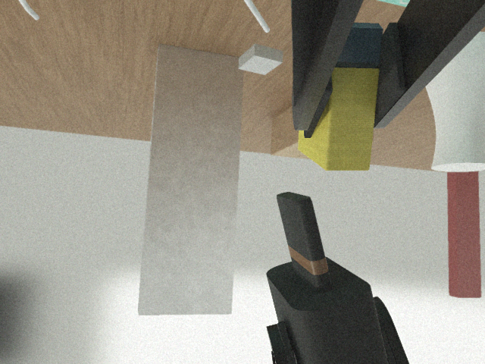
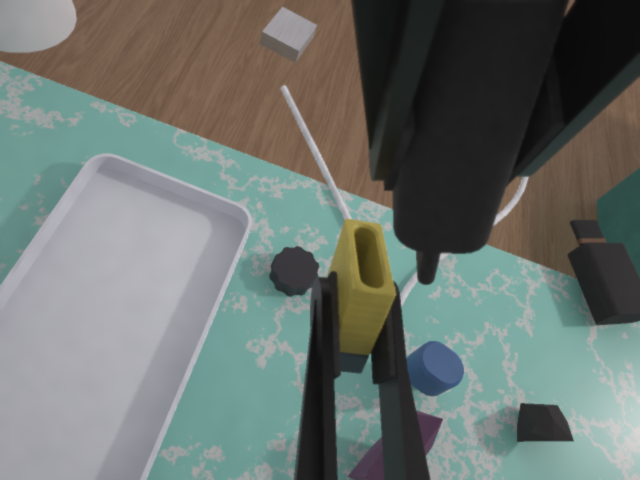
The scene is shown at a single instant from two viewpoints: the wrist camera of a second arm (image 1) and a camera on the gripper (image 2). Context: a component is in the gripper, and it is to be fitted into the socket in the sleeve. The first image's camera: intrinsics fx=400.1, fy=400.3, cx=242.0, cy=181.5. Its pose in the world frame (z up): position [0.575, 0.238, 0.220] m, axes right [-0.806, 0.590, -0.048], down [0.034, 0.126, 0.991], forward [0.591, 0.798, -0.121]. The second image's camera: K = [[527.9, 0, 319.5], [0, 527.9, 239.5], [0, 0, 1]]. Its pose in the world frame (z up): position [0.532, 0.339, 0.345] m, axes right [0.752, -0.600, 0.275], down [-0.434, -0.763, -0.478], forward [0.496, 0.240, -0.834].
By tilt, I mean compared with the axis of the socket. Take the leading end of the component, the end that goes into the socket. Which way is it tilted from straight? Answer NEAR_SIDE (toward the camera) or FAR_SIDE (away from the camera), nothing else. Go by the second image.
FAR_SIDE
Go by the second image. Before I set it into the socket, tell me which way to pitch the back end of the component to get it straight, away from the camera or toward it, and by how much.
Away from the camera by 15°
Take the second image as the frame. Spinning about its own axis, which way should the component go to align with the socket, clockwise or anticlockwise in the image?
It should go anticlockwise.
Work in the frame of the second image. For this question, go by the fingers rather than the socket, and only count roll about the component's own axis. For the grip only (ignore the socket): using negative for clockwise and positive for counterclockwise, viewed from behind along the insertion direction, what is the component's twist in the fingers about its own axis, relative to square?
-5°
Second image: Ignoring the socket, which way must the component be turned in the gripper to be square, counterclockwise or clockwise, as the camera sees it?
It must be turned counterclockwise in the gripper.
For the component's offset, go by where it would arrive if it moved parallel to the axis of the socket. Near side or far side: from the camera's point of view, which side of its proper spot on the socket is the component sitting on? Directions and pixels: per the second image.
Near side
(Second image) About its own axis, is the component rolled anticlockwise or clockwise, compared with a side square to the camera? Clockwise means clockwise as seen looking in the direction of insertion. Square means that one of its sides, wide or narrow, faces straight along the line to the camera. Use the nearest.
Anticlockwise
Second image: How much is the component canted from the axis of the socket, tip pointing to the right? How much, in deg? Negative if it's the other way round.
9
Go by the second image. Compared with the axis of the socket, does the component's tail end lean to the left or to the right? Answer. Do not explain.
Left
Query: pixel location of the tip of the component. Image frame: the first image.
[291, 195]
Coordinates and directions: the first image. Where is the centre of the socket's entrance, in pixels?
[329, 159]
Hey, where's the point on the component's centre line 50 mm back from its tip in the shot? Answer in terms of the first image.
[324, 333]
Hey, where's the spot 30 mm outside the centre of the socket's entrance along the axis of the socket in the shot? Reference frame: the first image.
[323, 237]
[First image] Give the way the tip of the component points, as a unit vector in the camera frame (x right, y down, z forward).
[-0.24, -0.97, -0.08]
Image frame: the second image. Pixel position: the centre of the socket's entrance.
[368, 253]
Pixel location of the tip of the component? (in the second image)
[423, 250]
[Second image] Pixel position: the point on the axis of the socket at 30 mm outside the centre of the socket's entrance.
[394, 182]
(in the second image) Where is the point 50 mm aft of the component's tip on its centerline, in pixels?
[447, 128]
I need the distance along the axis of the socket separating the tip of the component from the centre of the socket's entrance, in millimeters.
11 mm
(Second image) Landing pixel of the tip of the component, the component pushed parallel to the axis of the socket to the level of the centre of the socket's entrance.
[412, 274]
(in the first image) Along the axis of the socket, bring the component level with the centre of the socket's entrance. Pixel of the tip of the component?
[293, 163]
